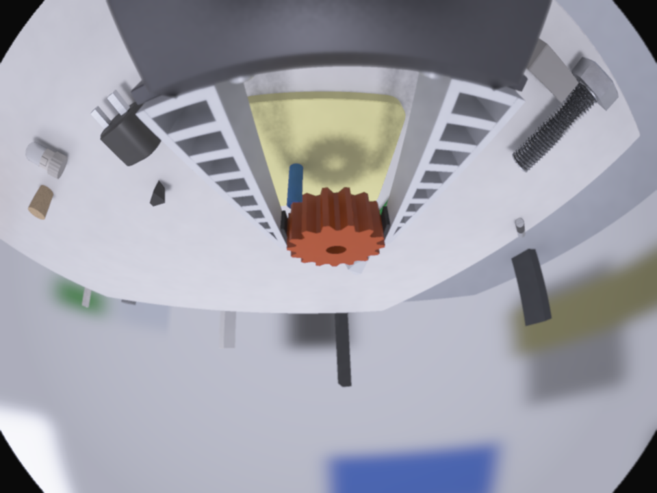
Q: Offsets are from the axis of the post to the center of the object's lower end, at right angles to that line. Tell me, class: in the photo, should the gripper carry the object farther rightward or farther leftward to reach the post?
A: It should carry it farther leftward.
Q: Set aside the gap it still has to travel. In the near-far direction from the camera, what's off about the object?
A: It's too near the camera.
